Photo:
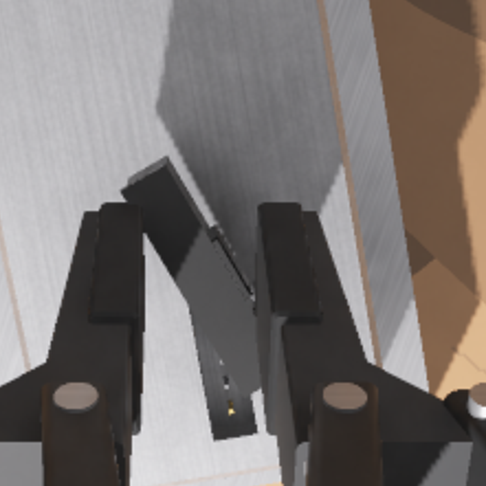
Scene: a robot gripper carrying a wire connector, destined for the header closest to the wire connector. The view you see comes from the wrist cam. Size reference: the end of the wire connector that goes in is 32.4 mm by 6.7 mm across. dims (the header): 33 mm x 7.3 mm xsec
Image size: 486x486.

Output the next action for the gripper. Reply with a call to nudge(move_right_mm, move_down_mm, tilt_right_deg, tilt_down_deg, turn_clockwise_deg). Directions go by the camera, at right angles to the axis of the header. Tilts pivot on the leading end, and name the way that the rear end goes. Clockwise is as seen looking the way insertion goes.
nudge(2.5, 14.1, -1, -1, 20)
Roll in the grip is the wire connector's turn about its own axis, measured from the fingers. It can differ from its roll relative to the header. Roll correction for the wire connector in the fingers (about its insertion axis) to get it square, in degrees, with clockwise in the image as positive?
30°
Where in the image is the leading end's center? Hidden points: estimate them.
[202, 257]
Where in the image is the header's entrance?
[217, 339]
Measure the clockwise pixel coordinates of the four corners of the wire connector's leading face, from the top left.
[128, 177], [167, 154], [274, 335], [236, 357]
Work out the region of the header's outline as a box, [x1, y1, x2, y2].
[176, 233, 258, 441]
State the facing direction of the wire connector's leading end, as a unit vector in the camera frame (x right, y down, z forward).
[0.00, -0.18, 0.98]
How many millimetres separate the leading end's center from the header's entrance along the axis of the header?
Unclear from nearly end-on: probably 0 to 13 mm. A look from the side would help.
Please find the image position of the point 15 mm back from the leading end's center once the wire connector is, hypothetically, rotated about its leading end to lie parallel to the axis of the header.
[203, 277]
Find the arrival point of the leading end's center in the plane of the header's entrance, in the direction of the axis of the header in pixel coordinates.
[202, 250]
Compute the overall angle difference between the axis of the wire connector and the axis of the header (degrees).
2°
